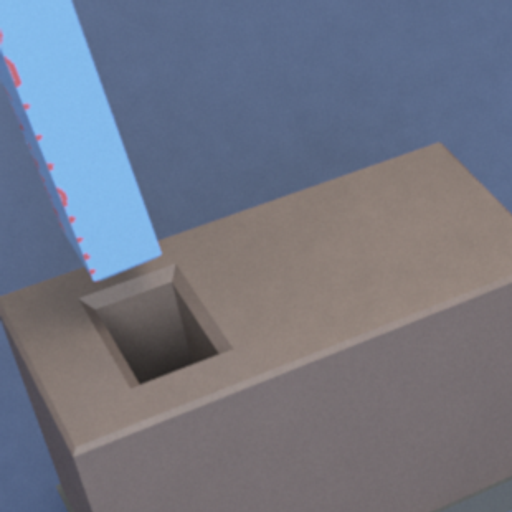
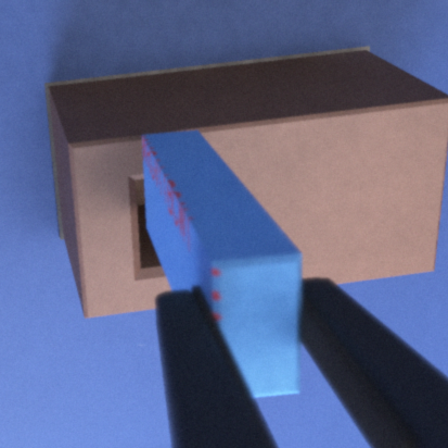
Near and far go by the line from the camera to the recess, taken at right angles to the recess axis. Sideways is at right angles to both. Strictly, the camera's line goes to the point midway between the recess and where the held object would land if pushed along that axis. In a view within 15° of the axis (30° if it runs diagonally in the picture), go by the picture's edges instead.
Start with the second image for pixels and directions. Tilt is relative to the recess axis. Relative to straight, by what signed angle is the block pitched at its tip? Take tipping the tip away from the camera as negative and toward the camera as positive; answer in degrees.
-7°
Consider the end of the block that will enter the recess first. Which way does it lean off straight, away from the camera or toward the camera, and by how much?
Away from the camera, 7°
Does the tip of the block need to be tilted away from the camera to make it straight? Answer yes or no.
no
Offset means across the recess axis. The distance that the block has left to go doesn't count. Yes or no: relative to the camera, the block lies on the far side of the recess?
No
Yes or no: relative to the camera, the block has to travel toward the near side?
No
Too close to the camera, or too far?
Too close.
